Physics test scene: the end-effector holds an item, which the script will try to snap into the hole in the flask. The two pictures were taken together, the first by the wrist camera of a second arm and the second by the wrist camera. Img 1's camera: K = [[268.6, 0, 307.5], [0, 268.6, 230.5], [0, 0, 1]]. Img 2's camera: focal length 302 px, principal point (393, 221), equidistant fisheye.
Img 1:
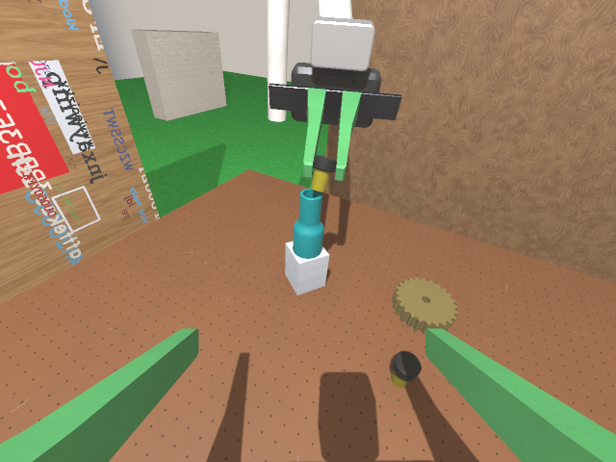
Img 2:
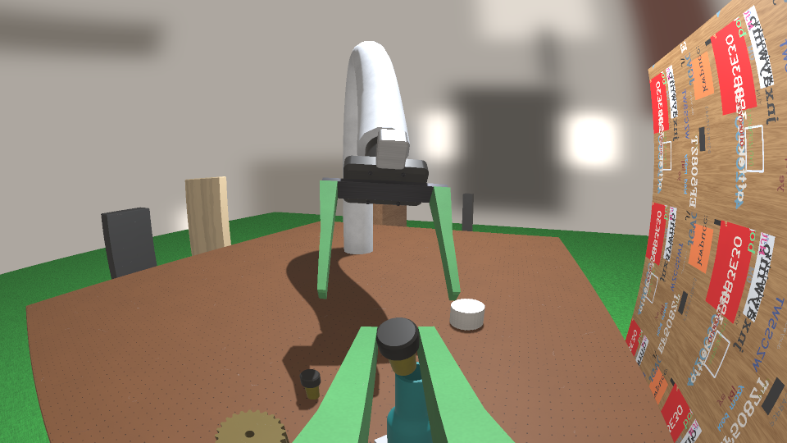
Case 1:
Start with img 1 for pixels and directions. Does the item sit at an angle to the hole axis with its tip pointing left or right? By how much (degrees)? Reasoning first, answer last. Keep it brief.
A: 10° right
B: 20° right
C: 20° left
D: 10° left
Tip at (318, 189)
20 mm back along its center line: (325, 162)
If it were straight, that would be at (320, 164)
The difference has a component of 4.8 px right
At about 1.43 px/mm, that's 4.8 / 1.43 = 3.4 mm
Its top leans asin(3.4 / 20) = 10° that way, so its tip points left
Answer: D
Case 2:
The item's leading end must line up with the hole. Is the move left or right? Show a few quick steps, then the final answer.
Tip at (318, 189), hole at (311, 193)
Gap along the axis ≈ 3.8 mm
Pushed straight in, it lands at (317, 194)
Its miss has a component of 6.1 px right
Scale that way ≈ 1.34 px/mm
Offset = 6.1 / 1.34 = 4.6 mm
Answer: Left
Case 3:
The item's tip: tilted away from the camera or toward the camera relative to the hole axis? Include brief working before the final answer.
If it were straight, the item would be seen about 62° from end-on
It's seen about 80° from end-on
Its top leans 80 - 62 = 18° away from the camera, so its tip points toward the camera
Answer: Toward
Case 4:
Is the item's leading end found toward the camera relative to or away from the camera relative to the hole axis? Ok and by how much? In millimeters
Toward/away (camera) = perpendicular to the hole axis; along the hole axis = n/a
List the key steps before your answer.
Img 1: tip at (318, 189), hole at (311, 193)
Img 2: tip at (404, 365), hole at (414, 371)
Let g be the gap along the axis, d the offset away from img 1's camera, and s the offset to the right in img 1
s ≈ 4.5 mm
In img 1 it looks 3.2 mm out along the axis: 0.87 g + 0.49 d - 0.01 s = 3.2
In img 2 it looks 2.7 mm out along the axis: 0.79 g - 0.61 d - 0.08 s = 2.7
Solving: g = 3.8 mm, d = -0.1 mm
Answer: Toward, 0.1 mm
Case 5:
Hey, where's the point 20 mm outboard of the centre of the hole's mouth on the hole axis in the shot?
(313, 168)
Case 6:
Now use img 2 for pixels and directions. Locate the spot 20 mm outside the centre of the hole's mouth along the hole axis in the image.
(415, 334)
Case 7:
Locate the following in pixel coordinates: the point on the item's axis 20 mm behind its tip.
(397, 337)
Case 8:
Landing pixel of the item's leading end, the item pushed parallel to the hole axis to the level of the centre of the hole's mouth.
(404, 372)
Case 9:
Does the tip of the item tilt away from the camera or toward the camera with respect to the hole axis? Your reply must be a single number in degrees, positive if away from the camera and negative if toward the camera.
+19
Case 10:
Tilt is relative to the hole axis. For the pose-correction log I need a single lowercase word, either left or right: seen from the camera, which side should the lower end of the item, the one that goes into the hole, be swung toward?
left
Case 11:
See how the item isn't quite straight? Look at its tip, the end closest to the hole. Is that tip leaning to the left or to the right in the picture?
Right
